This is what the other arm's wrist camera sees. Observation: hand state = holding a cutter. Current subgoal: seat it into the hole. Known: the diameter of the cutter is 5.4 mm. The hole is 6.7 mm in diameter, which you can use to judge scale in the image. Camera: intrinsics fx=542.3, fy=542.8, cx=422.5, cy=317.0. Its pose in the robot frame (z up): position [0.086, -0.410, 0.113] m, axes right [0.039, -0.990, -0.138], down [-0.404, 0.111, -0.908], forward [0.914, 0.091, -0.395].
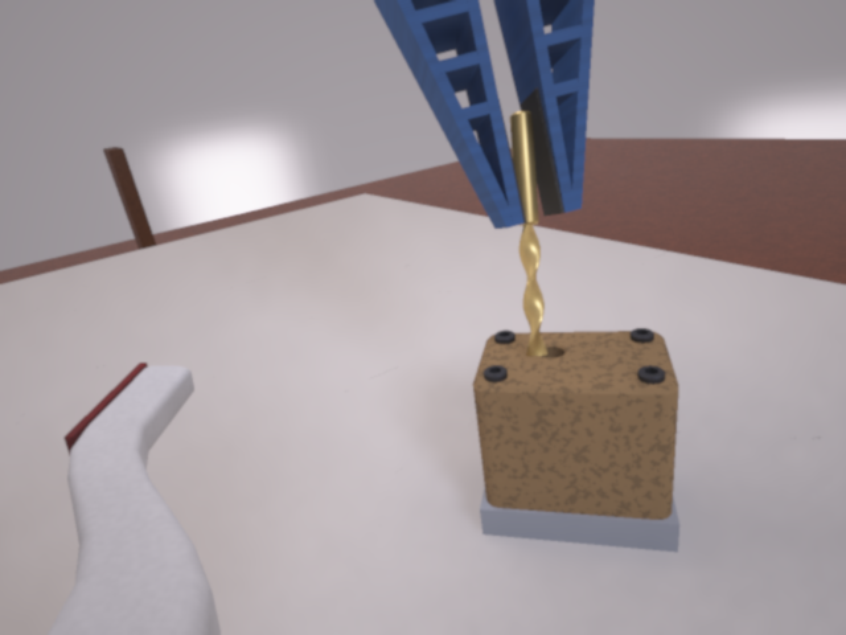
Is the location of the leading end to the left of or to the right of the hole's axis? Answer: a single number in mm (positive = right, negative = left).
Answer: -3.7
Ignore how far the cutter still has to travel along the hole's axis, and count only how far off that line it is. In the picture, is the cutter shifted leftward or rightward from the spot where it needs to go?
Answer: It's shifted leftward.
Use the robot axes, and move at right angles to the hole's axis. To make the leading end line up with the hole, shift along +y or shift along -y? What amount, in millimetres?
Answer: 4.1 mm -y
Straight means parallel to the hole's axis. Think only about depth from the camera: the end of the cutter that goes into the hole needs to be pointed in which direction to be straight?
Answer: Away from the camera
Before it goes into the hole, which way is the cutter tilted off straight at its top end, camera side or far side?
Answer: Far side
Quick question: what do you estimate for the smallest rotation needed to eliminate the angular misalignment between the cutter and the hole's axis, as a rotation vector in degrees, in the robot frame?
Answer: [-2, -18, 0]
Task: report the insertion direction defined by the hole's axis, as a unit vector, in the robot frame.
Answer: [0.00, 0.00, -1.00]
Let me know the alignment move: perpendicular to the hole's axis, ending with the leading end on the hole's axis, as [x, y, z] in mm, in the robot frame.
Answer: [2.5, -4.1, 0.0]
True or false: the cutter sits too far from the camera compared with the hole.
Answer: False
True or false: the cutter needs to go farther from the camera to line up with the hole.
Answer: True
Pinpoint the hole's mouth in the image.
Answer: (551, 350)
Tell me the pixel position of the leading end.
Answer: (536, 355)
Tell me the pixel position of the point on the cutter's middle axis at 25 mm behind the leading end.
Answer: (530, 256)
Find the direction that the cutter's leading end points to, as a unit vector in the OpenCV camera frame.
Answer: [0.09, 0.99, 0.10]
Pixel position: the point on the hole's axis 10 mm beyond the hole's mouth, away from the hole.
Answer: (549, 315)
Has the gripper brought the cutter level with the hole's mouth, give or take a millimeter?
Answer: Yes
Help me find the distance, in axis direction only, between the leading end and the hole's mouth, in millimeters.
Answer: 0.5
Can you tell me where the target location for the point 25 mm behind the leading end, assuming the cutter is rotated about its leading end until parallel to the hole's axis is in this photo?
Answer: (531, 261)
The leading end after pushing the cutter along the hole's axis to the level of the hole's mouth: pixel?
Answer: (537, 356)
